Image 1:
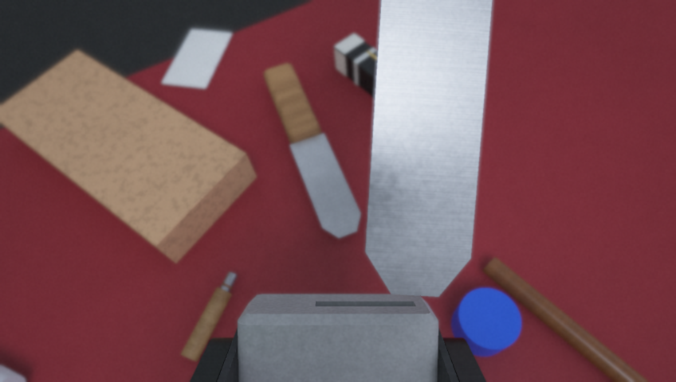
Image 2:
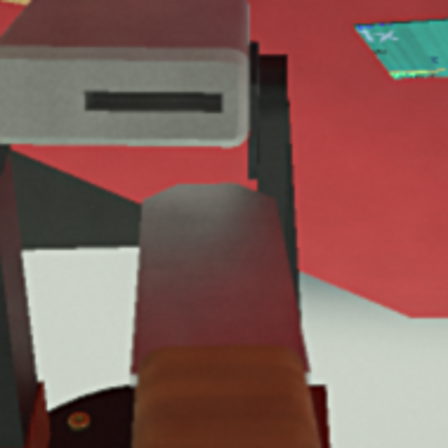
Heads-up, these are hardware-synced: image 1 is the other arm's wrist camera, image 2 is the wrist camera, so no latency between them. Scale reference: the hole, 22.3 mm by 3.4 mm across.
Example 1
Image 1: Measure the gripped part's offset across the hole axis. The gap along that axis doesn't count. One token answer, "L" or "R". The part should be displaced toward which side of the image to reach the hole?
L

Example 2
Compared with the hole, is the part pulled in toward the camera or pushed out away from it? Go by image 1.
Pulled in

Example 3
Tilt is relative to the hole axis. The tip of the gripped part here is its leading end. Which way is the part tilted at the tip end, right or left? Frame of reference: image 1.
Left
